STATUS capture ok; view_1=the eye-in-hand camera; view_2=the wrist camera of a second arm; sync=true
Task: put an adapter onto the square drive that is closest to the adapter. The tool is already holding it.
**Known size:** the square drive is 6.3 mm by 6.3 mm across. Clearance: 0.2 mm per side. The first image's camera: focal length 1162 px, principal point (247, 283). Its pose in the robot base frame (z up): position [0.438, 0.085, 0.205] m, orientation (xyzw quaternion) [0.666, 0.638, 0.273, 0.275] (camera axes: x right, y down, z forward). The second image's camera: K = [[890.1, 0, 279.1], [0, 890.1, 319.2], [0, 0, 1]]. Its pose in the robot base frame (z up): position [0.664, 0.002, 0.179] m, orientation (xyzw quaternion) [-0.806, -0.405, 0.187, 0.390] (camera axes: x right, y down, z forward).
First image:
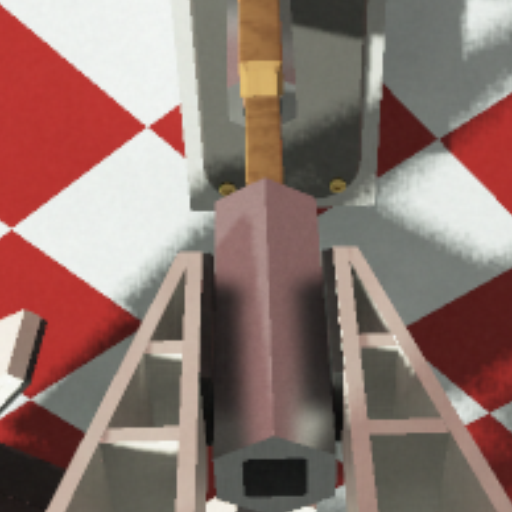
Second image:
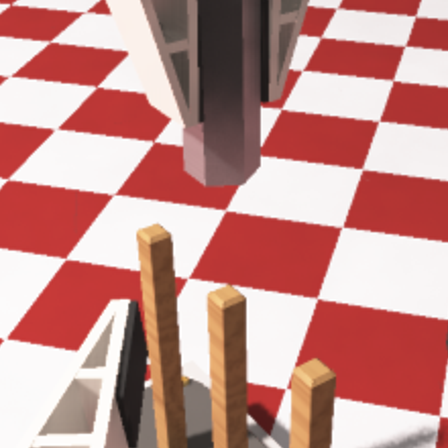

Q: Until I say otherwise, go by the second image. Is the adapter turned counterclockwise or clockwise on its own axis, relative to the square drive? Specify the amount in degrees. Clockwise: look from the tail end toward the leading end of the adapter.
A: 0°
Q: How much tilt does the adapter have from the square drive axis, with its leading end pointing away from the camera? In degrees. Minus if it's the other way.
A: 0
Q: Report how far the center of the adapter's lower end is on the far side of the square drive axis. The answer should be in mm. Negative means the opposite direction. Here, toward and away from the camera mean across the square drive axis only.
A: 0.0
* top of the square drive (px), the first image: (261, 82)
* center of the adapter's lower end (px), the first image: (266, 219)
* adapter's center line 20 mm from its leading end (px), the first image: (270, 335)
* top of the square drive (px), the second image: (226, 292)
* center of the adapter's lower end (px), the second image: (222, 169)
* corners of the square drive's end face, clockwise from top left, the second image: (209, 291), (229, 282), (243, 294), (222, 303)
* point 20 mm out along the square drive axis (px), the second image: (223, 212)
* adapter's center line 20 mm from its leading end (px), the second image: (219, 69)
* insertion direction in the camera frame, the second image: [-0.01, 0.78, 0.63]
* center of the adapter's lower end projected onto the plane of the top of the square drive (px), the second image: (226, 292)
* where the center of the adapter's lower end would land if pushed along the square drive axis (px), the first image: (261, 83)
